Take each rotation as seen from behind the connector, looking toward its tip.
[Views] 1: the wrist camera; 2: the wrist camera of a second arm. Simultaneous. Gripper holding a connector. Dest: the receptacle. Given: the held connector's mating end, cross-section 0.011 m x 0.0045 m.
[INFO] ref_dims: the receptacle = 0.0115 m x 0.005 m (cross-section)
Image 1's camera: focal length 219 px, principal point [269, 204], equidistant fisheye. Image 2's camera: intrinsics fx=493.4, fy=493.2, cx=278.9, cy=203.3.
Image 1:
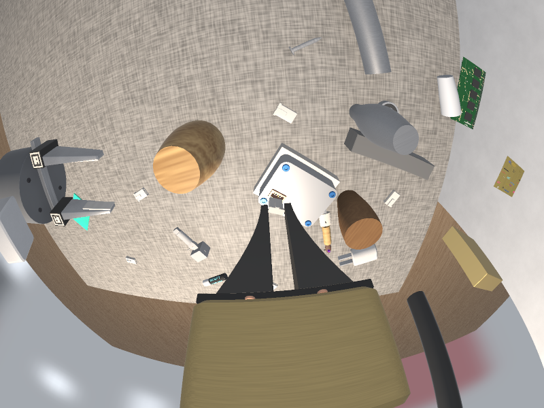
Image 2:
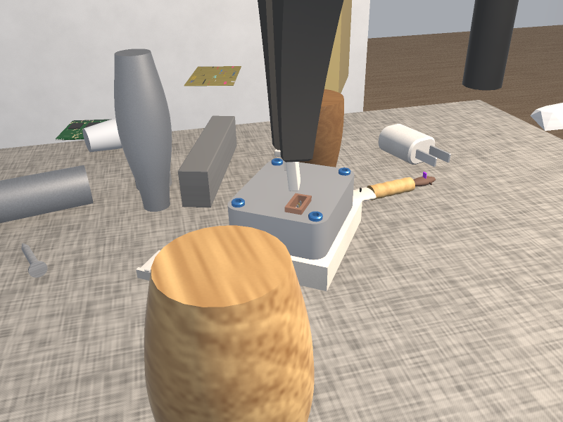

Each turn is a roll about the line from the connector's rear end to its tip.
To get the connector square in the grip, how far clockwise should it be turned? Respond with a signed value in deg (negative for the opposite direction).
-19
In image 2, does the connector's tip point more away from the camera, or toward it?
away
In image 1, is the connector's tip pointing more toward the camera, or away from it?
away
